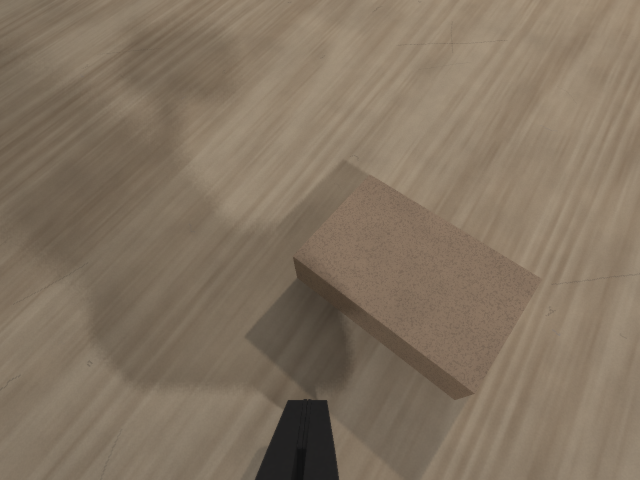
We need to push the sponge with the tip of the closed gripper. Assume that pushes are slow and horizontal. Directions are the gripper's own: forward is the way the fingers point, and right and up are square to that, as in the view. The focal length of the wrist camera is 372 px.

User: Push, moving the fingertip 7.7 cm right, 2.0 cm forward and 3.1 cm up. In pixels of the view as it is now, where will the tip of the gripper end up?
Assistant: (466, 331)

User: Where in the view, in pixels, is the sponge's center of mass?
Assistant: (409, 278)

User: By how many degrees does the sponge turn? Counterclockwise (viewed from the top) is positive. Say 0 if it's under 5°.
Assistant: 31
